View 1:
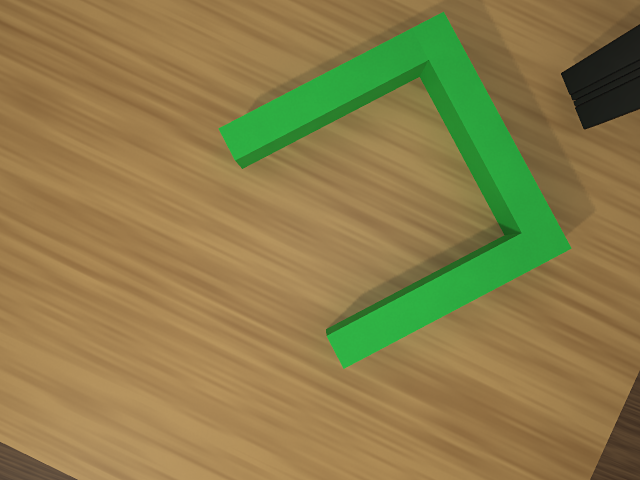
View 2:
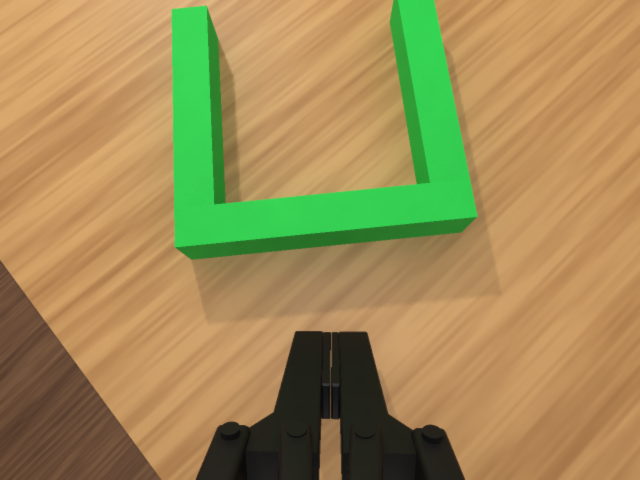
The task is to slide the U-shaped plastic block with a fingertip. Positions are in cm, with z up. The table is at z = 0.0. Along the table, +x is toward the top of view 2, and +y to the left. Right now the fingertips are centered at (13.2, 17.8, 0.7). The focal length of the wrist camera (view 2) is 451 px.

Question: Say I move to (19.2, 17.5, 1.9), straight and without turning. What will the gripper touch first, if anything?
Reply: The U-shaped plastic block

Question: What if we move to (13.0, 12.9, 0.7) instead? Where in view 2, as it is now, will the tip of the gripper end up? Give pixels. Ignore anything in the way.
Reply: (475, 351)
